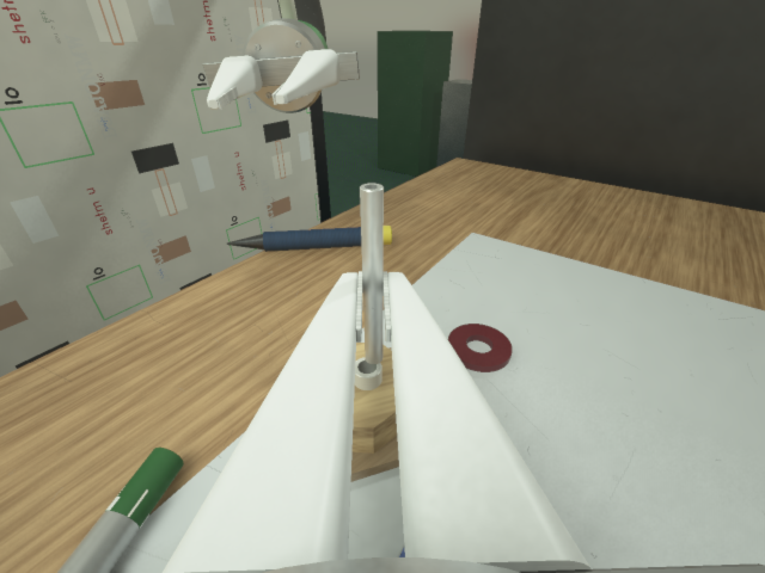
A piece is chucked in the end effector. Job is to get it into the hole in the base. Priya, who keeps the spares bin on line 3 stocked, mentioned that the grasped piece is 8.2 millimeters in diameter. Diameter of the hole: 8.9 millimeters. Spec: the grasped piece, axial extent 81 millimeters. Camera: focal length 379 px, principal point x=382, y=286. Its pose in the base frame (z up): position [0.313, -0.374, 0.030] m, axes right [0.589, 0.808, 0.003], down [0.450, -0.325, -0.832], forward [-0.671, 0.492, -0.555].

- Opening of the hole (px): x=367, y=366
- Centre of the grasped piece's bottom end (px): x=373, y=357
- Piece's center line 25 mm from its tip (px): x=373, y=315
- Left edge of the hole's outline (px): x=357, y=367
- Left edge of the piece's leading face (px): x=365, y=358
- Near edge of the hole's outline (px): x=367, y=373
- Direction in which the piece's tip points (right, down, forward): [0.00, 0.83, 0.56]
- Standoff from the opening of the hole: 2.7 mm
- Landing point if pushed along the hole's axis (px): x=374, y=362
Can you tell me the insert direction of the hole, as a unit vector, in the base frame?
[0.00, 0.00, -1.00]
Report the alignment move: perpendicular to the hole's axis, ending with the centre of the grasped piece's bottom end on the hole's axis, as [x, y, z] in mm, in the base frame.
[0.6, -4.2, 0.0]
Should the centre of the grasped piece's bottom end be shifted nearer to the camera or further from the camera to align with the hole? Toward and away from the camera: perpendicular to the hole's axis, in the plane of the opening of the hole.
Nearer
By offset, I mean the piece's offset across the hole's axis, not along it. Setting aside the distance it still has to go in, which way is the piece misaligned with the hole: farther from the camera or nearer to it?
Farther
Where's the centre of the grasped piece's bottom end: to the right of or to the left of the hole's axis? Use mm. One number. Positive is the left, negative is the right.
-3.2
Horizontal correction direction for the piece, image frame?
left
